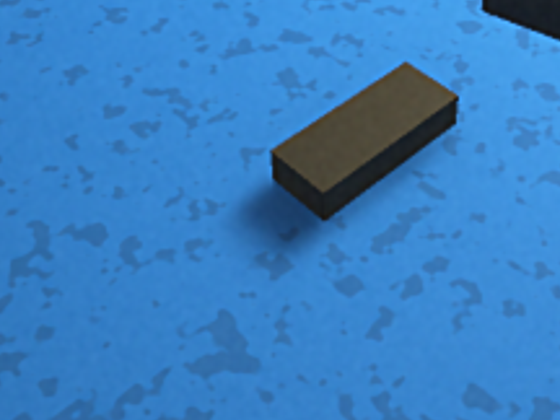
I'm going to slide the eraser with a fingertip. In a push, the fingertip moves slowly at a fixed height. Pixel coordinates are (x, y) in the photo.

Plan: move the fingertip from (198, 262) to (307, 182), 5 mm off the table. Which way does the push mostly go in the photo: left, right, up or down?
right

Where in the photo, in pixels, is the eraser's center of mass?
(367, 136)

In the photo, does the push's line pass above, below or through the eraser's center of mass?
Through it

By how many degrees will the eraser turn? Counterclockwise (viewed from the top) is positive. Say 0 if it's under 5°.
0
